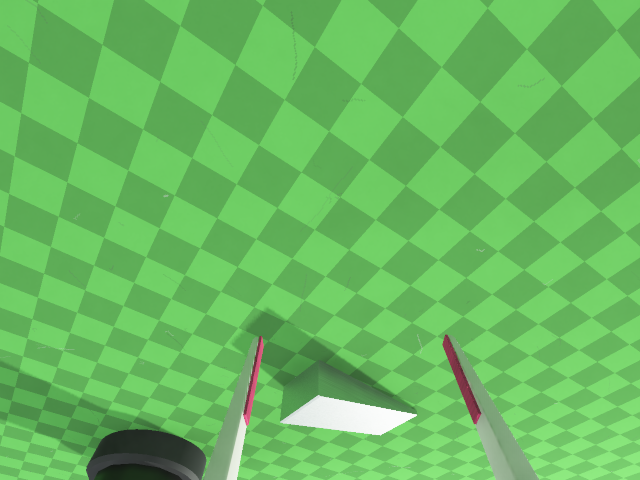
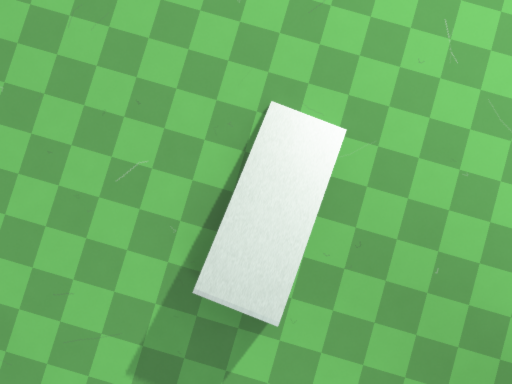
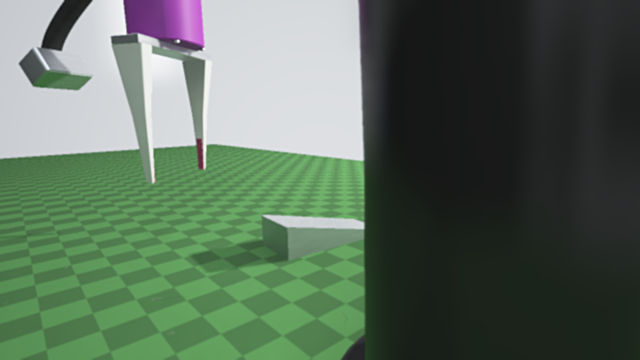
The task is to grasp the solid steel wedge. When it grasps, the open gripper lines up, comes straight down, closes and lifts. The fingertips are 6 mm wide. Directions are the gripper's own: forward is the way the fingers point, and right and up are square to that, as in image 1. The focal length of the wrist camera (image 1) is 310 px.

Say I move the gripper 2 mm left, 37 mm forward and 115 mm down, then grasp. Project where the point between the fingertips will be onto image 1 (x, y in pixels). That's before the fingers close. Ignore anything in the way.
(337, 411)

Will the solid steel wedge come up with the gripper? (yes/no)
no
